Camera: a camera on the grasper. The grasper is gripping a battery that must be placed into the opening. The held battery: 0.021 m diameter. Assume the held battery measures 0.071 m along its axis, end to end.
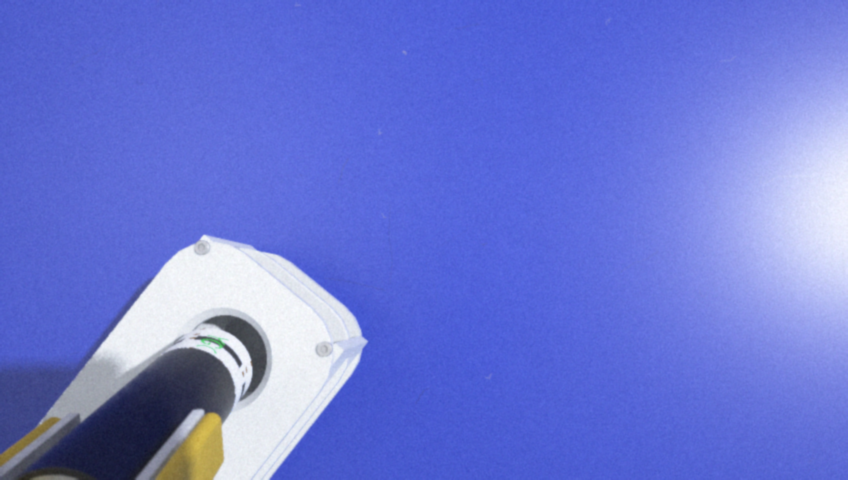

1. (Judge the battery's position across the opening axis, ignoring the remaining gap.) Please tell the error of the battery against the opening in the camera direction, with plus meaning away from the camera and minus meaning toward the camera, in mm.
+1 mm
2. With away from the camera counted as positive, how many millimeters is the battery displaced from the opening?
1 mm
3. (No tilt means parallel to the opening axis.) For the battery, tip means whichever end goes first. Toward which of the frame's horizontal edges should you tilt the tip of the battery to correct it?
Toward the bottom edge
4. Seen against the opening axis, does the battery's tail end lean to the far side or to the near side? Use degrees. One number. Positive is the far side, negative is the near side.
-2.0
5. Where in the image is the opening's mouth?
(221, 360)
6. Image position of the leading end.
(210, 368)
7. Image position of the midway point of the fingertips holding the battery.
(139, 437)
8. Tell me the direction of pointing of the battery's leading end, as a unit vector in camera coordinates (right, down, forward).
[-0.01, -0.16, 0.99]
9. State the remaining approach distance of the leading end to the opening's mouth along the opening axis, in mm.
4 mm
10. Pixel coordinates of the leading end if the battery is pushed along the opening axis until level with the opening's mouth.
(216, 366)
